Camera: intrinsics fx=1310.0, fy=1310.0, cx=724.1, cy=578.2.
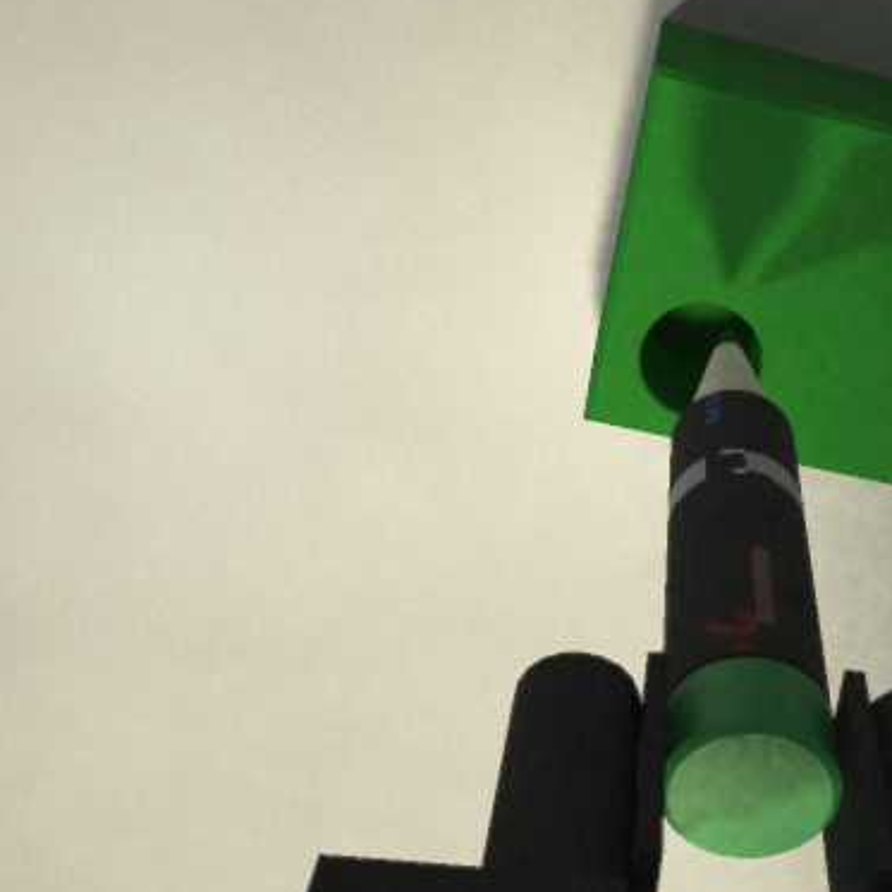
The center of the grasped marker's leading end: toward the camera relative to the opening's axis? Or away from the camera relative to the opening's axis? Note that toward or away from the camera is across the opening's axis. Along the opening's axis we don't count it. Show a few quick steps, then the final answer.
Leading end at (726, 333), opening at (701, 362)
Gap along the axis ≈ 13.7 mm
Pushed straight in, it lands at (725, 305)
Its miss has a component of 55.6 px toward the camera
Scale that way ≈ 4.88 px/mm
Offset = 55.6 / 4.88 = 11.4 mm
Final answer: Toward

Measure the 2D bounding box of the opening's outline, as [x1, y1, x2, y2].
[640, 304, 761, 417]

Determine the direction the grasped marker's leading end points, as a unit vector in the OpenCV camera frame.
[-0.02, -0.54, 0.84]

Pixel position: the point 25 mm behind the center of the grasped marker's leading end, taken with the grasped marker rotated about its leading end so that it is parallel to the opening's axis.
(729, 390)

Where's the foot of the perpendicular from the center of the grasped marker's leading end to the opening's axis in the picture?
(701, 391)
